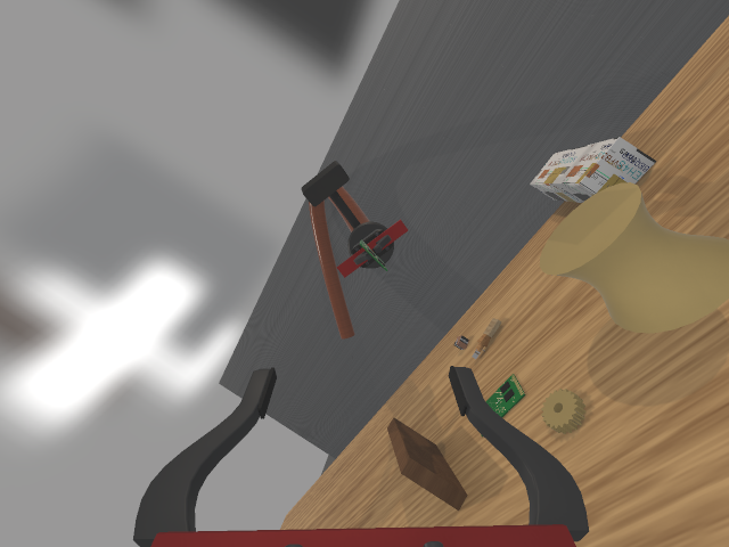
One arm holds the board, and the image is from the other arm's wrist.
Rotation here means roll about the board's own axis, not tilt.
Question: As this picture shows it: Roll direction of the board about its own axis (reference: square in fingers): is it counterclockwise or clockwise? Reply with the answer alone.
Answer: Counterclockwise

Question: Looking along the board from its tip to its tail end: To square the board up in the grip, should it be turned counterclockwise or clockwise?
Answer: Clockwise
